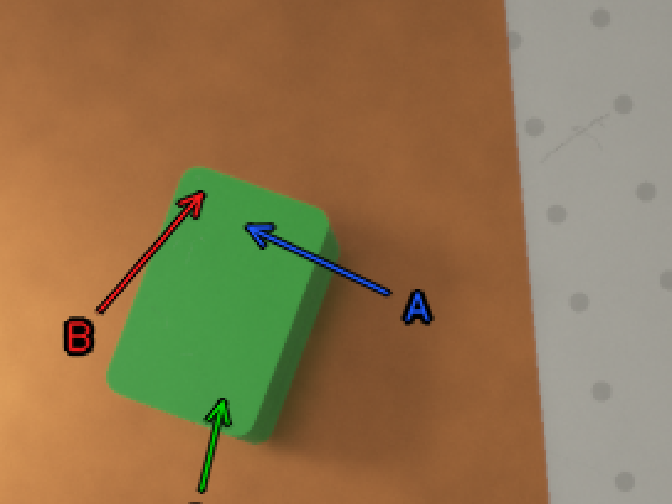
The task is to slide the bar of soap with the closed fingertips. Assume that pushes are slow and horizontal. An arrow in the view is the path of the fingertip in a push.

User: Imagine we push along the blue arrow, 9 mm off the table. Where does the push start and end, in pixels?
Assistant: From (387, 293) to (249, 227)

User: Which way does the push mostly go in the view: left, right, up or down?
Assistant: left

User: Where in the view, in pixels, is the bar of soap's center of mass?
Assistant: (228, 310)

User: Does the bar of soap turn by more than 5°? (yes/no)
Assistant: yes
